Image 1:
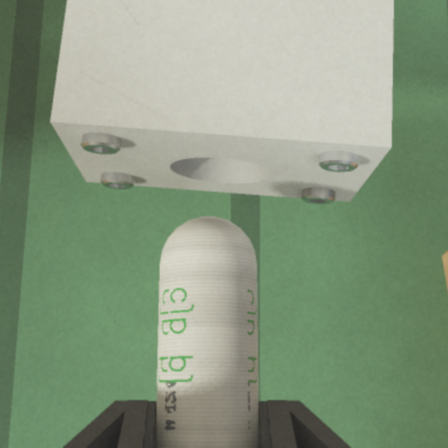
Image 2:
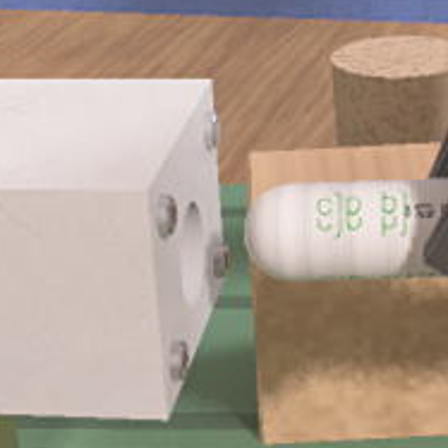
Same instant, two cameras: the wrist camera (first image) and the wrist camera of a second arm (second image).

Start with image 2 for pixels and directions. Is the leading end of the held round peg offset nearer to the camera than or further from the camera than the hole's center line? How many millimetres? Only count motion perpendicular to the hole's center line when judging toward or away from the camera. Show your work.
Image 2: tip at (245, 233), hole at (192, 254)
Image 1: tip at (208, 218), hole at (220, 171)
Let g be the gap along the axis, d the offset away from image 2's camera, and s the offset downward in image 2
s ≈ -2.9 mm
In image 2 it looks 6.8 mm out along the axis: 0.98 g + 0.2 d = 6.8
In image 1 it looks -1.1 mm across the axis (right is positive): 0.91 d - 0.41 s = -1.1
Solving: g = 7.5 mm, d = -2.5 mm
Answer: 2.5 mm nearer
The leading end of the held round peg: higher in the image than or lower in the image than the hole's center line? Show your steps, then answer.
Tip at (245, 233), hole at (192, 254)
Gap along the axis ≈ 7.5 mm
Pushed straight in, it lands at (188, 232)
Its miss has a component of 21.9 px toward the top of the picture
Scale that way ≈ 7.58 px/mm
Offset = 21.9 / 7.58 = 2.9 mm
Answer: Higher
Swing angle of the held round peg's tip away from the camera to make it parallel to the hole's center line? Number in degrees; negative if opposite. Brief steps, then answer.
If it were straight, the held round peg would be seen about 80° from end-on
It's seen about 84° from end-on
Its tail end leans 84 - 80 = 4° further from the camera, so its tip points nearer to the camera
Answer: +4
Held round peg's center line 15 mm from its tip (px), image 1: (208, 333)
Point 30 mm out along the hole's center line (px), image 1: (203, 395)
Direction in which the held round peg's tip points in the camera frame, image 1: [0.00, -0.95, 0.30]
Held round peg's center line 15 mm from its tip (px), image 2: (360, 230)
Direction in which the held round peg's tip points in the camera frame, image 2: [-0.99, 0.02, 0.11]
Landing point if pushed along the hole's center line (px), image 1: (213, 163)
